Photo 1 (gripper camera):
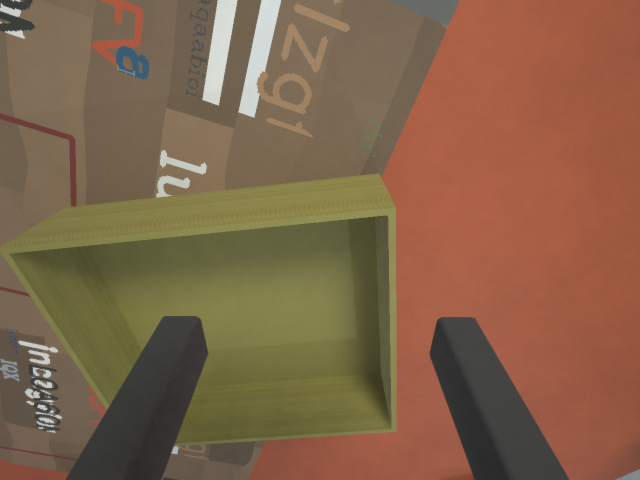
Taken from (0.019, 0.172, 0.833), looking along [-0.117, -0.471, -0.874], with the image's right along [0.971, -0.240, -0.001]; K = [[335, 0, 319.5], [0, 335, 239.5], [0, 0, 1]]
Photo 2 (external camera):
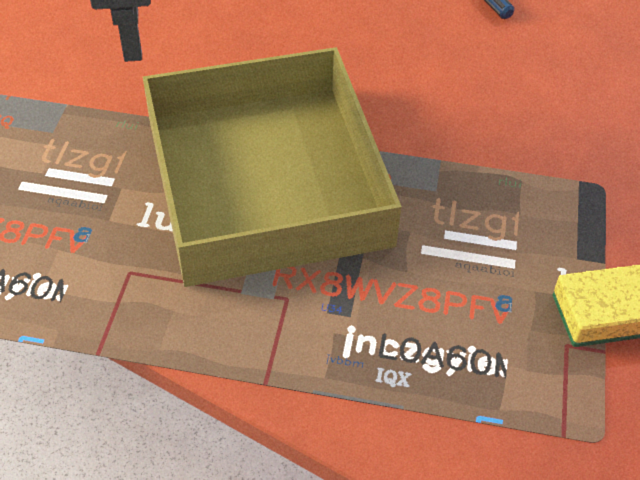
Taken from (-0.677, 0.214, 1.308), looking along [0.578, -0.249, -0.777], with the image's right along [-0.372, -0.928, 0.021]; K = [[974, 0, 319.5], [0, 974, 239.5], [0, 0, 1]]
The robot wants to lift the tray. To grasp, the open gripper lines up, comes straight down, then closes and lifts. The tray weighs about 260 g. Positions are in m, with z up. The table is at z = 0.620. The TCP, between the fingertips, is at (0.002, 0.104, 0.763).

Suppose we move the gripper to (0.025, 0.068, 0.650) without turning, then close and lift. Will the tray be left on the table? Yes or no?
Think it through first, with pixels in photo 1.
Open fingertips: (318, 236) and (421, 236)
Their height above the table: 0.030 m
Way in: clear.
The fingers overlap it by 0.025 m from their tips.
Width at the pads: 0.005 m
Once gripped, the pads press on it head-on.
Weight: about 260 g
Center of mass: (244, 317), 0.125 m horizontally from the middle of where it's gripped
The pads can hold that.
Answer: No
